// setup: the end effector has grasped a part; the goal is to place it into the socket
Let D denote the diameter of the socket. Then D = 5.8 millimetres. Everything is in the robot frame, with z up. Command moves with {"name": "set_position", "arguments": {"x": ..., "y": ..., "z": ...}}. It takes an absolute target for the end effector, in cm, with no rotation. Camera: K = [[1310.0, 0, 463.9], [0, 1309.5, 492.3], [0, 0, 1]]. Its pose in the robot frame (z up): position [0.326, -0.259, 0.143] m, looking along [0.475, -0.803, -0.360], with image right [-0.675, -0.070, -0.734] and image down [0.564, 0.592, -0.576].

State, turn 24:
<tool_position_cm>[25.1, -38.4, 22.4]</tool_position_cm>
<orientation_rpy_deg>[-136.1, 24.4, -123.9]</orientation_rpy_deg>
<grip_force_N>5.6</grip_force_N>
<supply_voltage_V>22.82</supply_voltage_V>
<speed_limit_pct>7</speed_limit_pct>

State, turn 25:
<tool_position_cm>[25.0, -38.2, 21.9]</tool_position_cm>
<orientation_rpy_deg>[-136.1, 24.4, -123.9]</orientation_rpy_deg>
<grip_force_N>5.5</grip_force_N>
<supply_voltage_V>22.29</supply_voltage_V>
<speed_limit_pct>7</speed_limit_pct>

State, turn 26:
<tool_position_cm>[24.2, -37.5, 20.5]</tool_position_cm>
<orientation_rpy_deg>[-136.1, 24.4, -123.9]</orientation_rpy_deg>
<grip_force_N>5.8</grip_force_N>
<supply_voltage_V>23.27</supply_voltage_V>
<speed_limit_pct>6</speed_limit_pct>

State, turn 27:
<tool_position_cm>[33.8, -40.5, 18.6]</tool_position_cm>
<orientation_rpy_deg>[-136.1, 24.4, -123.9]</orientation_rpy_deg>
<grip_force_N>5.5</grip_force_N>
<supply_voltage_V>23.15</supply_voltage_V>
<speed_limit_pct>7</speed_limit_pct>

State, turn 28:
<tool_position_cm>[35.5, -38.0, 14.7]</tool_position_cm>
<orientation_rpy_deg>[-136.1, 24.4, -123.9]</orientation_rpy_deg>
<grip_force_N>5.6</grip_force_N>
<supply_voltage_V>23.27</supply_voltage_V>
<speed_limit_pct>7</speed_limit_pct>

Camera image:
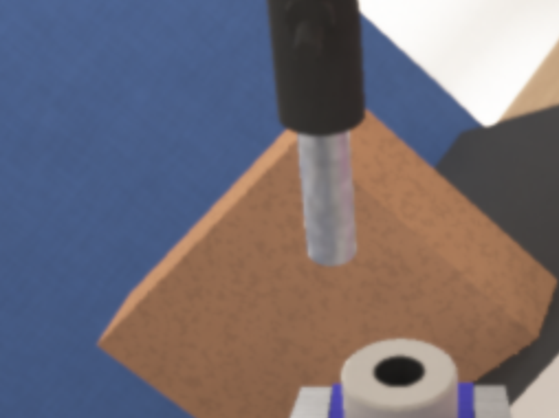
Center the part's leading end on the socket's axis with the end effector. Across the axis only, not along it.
{"name": "set_position", "arguments": {"x": 35.0, "y": -37.5, "z": 14.1}}

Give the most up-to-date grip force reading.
5.6 N

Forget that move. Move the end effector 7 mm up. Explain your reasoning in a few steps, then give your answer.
Now at [35.5, -38.0, 14.7]
Move by [0.0, 0.0, 0.7]
x: 35.5 + 0.0 = 35.5
y: -38.0 + 0.0 = -38.0
z: 14.7 + 0.7 = 15.4
=> {"name": "set_position", "arguments": {"x": 35.5, "y": -38.0, "z": 15.4}}
